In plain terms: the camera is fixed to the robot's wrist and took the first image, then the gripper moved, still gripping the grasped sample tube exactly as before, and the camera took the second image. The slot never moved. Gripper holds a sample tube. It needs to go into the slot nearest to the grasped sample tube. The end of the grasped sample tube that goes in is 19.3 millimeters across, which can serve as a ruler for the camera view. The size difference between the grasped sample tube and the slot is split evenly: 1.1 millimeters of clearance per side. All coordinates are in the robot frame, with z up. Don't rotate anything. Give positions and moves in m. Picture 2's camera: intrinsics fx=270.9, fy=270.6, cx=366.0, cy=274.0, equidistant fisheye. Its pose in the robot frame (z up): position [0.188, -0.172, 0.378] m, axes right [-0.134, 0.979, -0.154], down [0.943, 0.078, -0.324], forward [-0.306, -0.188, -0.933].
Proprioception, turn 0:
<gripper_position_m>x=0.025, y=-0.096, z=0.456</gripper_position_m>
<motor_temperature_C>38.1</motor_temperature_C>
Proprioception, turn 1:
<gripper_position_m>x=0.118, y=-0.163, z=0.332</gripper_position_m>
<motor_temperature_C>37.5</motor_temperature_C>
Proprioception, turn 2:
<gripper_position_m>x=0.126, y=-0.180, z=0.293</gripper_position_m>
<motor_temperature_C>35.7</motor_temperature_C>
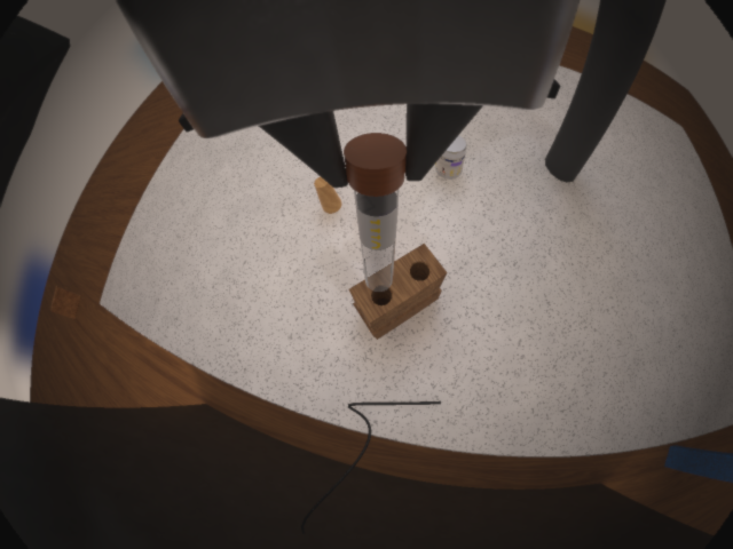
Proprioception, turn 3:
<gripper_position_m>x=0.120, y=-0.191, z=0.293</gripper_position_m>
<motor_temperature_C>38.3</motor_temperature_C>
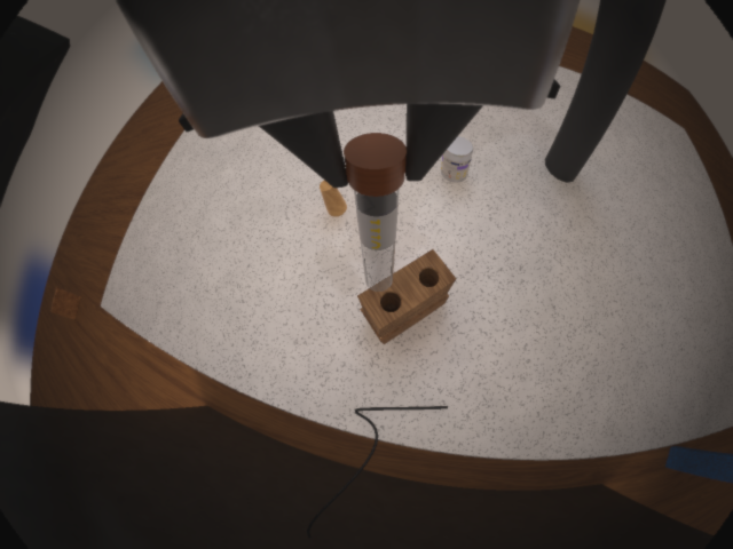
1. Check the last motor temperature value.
38.3 C
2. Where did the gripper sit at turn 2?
x=0.126, y=-0.180, z=0.293
